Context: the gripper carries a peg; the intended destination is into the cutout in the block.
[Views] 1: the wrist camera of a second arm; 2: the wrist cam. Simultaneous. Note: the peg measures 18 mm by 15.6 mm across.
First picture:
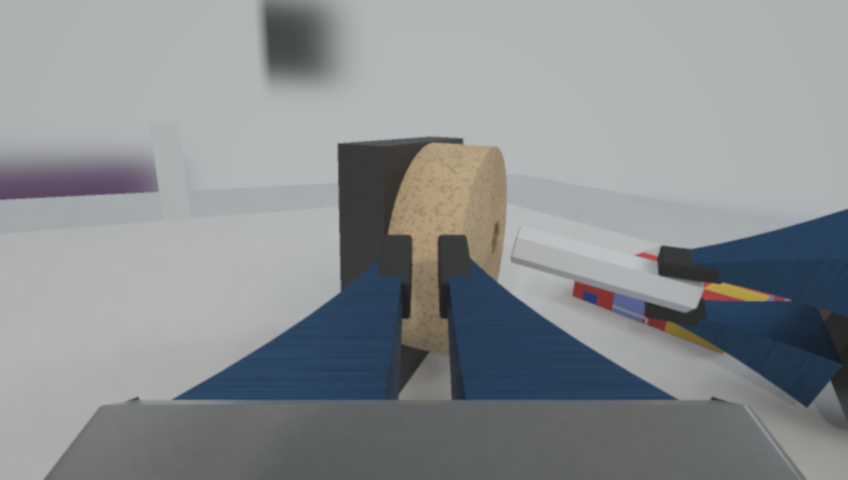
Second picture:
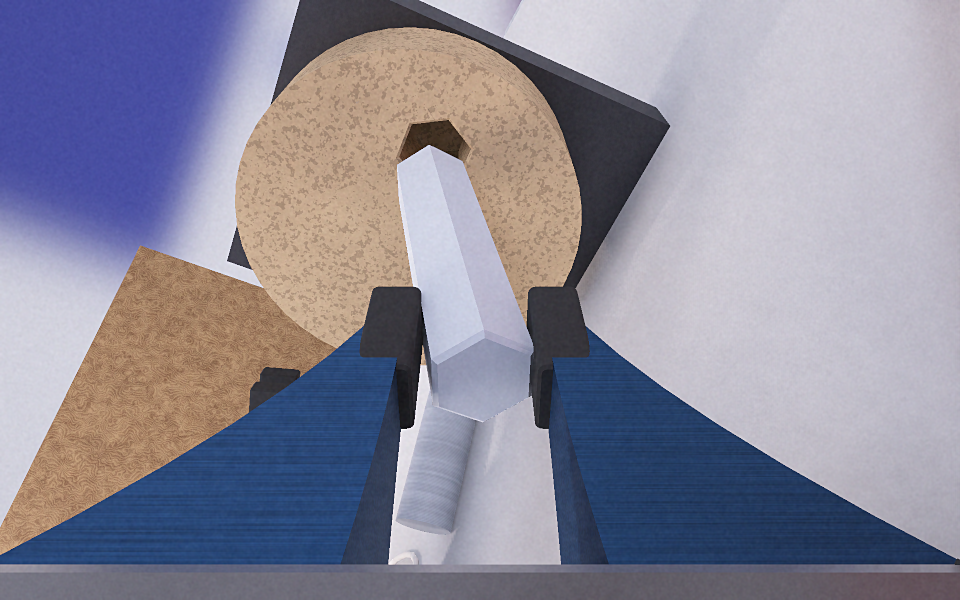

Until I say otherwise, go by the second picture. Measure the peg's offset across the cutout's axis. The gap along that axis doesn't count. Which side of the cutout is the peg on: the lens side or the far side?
the far side

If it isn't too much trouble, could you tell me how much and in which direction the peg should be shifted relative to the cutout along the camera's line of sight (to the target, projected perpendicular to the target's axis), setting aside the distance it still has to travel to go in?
3.0 mm toward the camera
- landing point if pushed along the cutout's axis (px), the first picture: (494, 241)
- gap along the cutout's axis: 0.0095 m
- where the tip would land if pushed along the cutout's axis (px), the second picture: (432, 165)
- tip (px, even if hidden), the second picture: (430, 179)

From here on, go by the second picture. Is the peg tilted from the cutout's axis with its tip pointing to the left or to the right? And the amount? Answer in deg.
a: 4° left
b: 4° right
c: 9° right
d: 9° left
d

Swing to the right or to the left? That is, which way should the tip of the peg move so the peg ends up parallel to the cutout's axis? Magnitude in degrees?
9° right
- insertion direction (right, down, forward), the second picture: [0.00, -0.52, 0.85]
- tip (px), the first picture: (514, 243)
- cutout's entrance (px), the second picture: (434, 153)
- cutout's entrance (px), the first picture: (495, 238)
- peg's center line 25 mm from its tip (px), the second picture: (442, 225)
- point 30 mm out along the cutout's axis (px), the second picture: (428, 202)
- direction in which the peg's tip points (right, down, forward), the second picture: [-0.16, -0.53, 0.83]

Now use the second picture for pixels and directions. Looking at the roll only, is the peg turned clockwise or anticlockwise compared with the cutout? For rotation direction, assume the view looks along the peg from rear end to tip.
anticlockwise
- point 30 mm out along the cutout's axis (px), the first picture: (561, 247)
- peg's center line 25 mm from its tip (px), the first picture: (569, 259)
